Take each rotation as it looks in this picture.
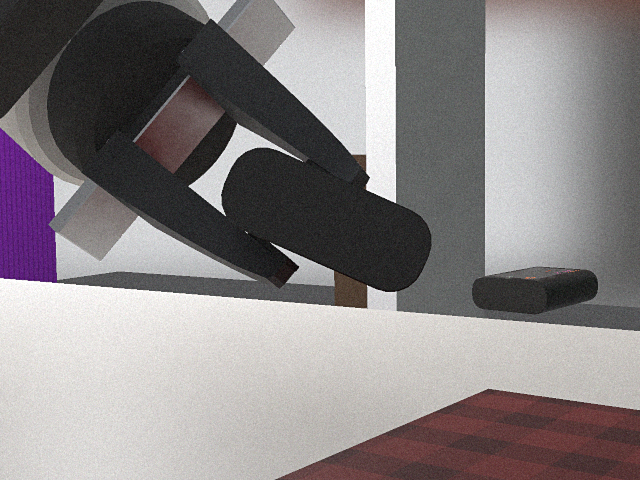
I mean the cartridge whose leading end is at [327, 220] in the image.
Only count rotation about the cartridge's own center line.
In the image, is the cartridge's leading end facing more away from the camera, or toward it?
Toward

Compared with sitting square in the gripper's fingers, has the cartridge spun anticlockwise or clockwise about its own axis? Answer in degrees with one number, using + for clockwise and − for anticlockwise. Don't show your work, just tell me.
-16

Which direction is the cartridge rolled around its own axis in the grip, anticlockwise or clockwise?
Anticlockwise
